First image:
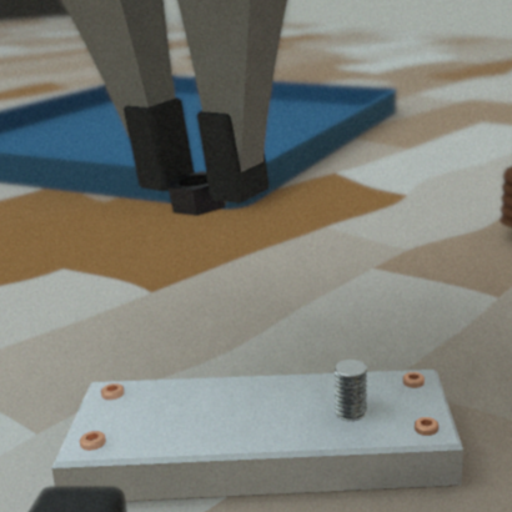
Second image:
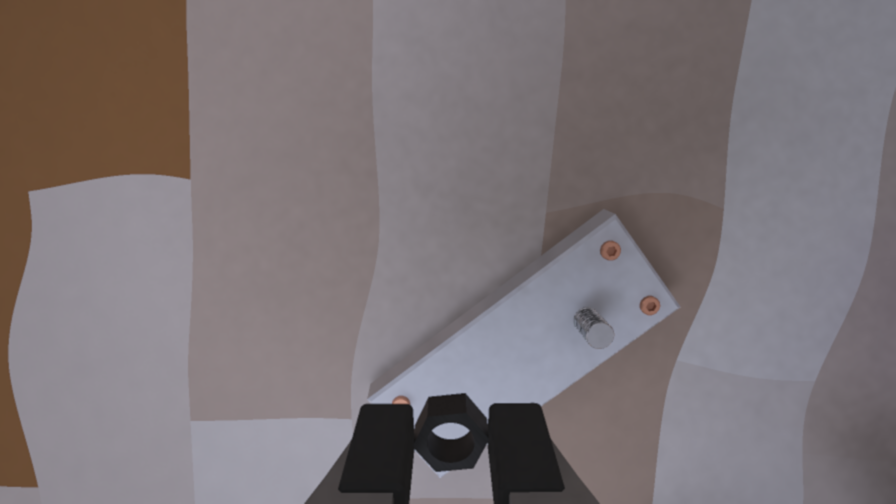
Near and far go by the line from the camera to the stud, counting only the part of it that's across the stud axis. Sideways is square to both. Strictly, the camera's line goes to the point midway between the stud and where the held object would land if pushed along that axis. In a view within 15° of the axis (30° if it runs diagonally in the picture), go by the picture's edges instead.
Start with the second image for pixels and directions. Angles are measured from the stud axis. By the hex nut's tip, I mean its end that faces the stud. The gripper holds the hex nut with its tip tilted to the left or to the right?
The tip is tilted to the right.
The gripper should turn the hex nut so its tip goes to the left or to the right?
So the tip goes to the left.
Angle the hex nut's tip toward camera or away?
away
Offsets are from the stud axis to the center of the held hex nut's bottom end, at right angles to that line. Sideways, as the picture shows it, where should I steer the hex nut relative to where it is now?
Further right
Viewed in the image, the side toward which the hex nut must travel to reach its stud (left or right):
Right
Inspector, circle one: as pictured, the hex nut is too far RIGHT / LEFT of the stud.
Left
